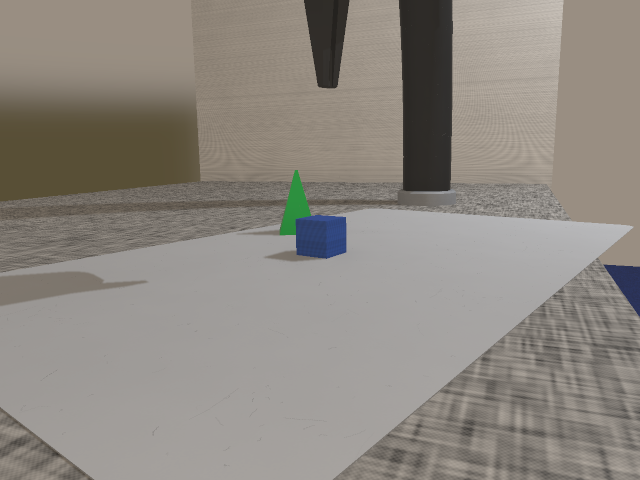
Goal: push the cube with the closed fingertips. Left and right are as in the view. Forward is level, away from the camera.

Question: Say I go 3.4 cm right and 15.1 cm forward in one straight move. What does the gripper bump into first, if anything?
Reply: Nothing
